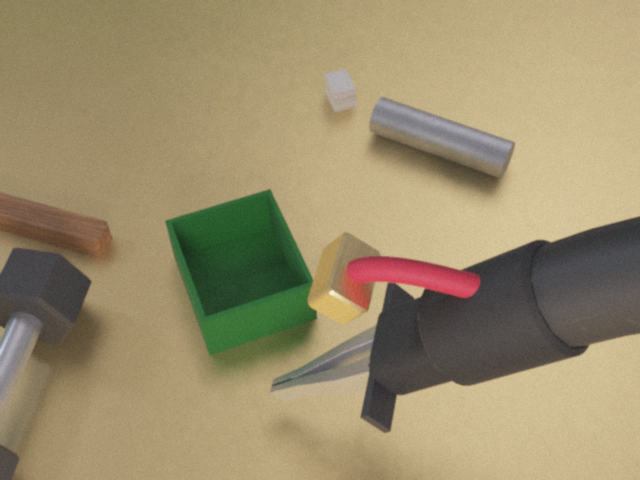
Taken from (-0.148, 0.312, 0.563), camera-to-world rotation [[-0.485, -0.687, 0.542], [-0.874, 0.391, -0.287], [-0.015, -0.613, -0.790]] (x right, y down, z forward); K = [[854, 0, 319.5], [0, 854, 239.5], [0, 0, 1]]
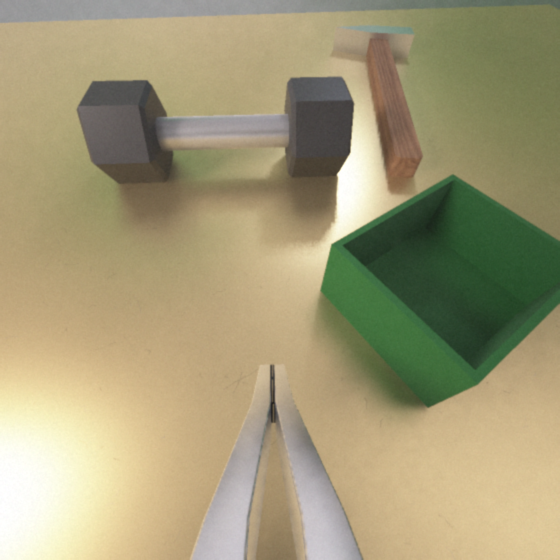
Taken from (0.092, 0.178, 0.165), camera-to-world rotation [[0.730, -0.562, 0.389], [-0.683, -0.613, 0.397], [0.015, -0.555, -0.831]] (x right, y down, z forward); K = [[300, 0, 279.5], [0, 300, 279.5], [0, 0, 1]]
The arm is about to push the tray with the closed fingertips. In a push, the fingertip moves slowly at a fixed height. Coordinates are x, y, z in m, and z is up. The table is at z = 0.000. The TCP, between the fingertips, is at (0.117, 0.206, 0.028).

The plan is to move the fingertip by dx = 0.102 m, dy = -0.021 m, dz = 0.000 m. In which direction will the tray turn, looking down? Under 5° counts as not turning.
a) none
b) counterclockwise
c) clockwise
a

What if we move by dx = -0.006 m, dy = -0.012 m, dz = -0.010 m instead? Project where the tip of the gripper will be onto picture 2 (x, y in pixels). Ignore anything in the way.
(280, 414)

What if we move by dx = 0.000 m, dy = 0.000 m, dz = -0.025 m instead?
(272, 393)

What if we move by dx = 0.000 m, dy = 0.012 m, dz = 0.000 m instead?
(255, 360)

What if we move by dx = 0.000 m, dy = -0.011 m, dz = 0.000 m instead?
(289, 398)

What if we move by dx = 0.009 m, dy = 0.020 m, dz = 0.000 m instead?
(259, 336)
